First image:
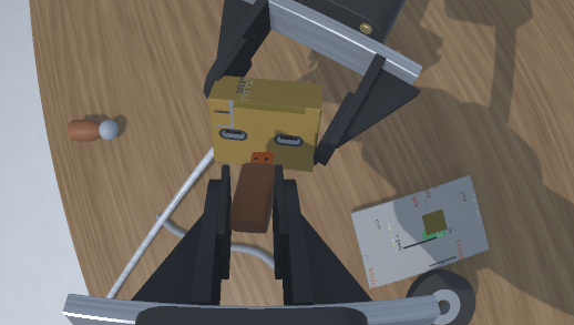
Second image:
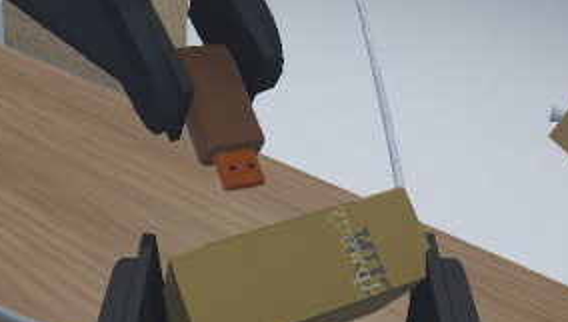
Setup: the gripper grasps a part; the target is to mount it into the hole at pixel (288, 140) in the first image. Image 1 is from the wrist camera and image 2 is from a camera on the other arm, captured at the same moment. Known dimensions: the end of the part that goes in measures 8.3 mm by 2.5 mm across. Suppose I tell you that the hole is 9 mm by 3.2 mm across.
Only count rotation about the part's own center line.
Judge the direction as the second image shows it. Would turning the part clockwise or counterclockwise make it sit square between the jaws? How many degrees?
Counterclockwise, 12°
